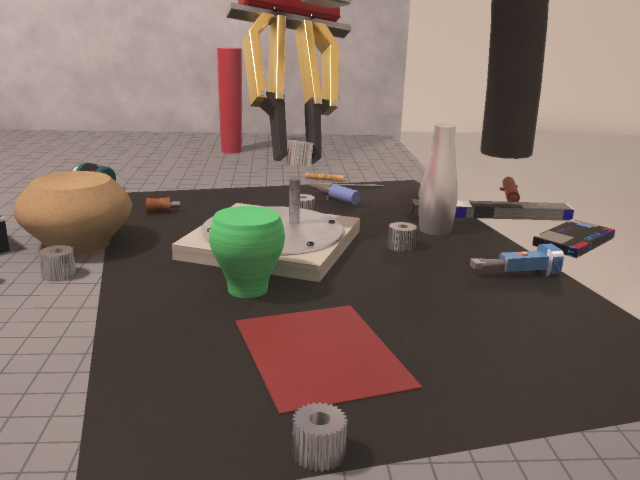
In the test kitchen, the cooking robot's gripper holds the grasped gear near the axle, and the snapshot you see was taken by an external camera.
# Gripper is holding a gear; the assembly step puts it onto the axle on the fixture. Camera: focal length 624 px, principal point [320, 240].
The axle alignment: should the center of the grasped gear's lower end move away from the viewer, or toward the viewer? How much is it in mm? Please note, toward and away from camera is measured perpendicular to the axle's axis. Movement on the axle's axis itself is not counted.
Unclear from this view: probably between 5.0 mm toward and 10.0 mm away. A closer look or another angle would help.
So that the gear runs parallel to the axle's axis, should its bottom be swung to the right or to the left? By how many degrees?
right, 5.5 deg
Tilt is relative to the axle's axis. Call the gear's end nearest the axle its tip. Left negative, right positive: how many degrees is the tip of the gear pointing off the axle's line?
-5.5°
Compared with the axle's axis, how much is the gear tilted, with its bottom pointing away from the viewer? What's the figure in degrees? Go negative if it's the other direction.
-8.1
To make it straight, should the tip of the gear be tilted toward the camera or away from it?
The tip should be tilted 8.1° away from the camera.
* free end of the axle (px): [294, 178]
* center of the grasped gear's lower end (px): [296, 164]
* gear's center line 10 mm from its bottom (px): [297, 152]
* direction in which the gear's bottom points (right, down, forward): [-0.12, 0.97, 0.20]
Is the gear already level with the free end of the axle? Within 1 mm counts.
no
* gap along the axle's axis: 13.0 mm
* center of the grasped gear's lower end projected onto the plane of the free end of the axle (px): [296, 179]
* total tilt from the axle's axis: 9.8 deg
